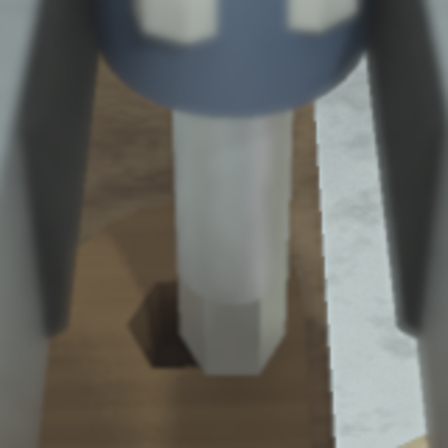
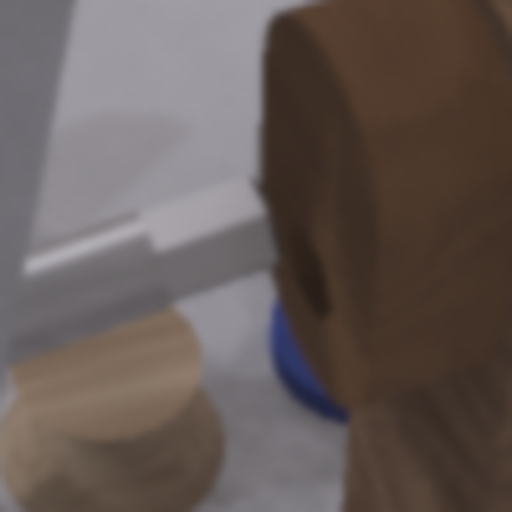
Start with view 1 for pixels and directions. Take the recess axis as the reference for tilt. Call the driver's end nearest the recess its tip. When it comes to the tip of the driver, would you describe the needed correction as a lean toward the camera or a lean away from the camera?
Away
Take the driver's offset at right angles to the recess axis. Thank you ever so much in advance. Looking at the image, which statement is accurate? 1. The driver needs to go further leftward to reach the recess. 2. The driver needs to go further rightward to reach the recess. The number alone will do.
1
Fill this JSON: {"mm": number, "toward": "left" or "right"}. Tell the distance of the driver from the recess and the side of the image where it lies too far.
{"mm": 4.1, "toward": "right"}
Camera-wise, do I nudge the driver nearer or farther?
farther
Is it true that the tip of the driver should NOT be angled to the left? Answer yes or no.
yes
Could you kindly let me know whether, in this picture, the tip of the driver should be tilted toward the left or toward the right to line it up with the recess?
The tip should be tilted toward the right.
